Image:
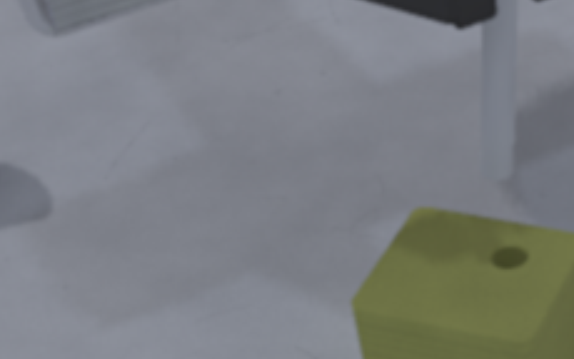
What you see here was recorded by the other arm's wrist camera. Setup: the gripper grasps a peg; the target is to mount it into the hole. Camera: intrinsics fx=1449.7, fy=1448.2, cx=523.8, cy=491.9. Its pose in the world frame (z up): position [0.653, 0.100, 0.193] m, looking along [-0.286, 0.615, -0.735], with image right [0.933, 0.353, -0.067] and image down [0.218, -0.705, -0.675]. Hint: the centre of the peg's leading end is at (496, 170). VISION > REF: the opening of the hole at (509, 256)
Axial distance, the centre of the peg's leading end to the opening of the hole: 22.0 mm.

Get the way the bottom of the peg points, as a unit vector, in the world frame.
[-0.09, -0.06, -0.99]
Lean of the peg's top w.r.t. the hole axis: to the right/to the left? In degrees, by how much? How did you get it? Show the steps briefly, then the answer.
Bottom at (496, 170)
30 mm back along its center line: (499, 18)
If it were straight, that would be at (481, 20)
The difference has a component of 18.3 px to the right
At about 5.98 px/mm, that's 18.3 / 5.98 = 3.1 mm
Its top leans asin(3.1 / 30) = 6° that way, so its bottom points to the left
Answer: Right, 6°
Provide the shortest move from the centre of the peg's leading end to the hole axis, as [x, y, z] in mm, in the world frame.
[-0.4, 3.0, 0.0]
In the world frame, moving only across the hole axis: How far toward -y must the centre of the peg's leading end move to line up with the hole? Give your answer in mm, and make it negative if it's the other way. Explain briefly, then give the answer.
Move to the right ≈ 0.9 mm, along [0.91, 0.42, 0.00]
Move further from the camera ≈ 2.9 mm, along [-0.42, 0.91, 0.00]
y: 0.9 × 0.42 + 2.9 × 0.91 = 3.0 mm
Answer: -3.0
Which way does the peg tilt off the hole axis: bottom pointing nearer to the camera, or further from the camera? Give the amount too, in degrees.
Nearer, 1°
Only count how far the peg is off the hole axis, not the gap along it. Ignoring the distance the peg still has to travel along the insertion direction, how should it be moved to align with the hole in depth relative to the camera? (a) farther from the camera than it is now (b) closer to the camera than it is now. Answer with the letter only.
a
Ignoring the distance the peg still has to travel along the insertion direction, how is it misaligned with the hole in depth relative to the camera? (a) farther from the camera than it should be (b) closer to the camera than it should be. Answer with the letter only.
b
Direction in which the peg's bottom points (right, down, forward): [-0.03, 0.69, 0.72]
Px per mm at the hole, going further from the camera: 3.2
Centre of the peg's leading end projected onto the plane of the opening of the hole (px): (505, 266)
